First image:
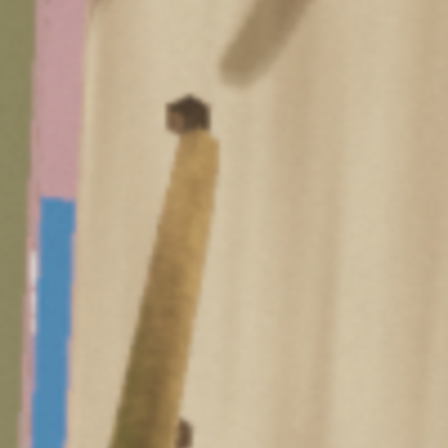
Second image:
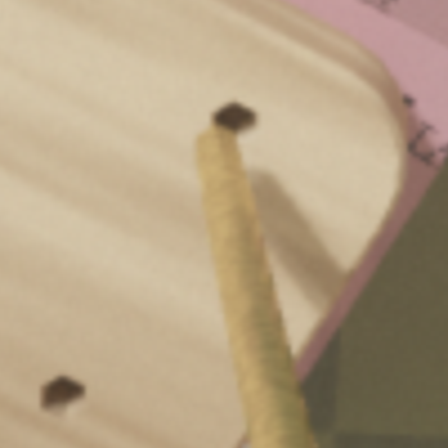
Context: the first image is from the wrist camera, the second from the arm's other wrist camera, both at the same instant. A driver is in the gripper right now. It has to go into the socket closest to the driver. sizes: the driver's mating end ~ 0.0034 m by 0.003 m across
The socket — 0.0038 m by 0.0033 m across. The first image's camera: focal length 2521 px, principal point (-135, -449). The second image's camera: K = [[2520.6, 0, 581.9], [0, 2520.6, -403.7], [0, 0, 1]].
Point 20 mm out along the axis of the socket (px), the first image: (212, 254)
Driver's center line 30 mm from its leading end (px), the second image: (256, 330)
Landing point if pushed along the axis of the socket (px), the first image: (195, 129)
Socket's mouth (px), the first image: (188, 117)

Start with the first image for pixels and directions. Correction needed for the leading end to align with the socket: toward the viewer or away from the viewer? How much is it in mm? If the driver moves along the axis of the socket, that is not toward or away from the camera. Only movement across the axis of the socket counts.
Toward, 1 mm

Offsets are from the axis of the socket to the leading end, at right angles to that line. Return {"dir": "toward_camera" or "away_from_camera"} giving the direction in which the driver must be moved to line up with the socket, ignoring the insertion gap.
{"dir": "toward_camera"}
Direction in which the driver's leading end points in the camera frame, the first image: [0.20, -0.12, 0.97]

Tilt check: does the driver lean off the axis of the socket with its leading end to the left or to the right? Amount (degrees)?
Right, 7°
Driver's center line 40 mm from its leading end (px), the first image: (151, 398)
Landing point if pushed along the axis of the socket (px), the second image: (219, 125)
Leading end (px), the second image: (215, 145)
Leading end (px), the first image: (199, 150)
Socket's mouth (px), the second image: (234, 124)

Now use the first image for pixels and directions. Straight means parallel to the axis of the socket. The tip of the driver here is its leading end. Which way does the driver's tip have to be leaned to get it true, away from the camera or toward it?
Toward

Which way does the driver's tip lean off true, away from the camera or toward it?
Away

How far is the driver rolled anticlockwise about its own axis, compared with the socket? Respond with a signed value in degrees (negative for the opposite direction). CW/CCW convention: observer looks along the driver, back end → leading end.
+1

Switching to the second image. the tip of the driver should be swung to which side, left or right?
right

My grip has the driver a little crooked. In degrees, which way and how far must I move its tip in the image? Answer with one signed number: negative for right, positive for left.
-9°

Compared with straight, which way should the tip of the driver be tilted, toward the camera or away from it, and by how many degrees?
Toward the camera, 6°

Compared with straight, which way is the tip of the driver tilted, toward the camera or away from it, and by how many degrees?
Away from the camera, 6°
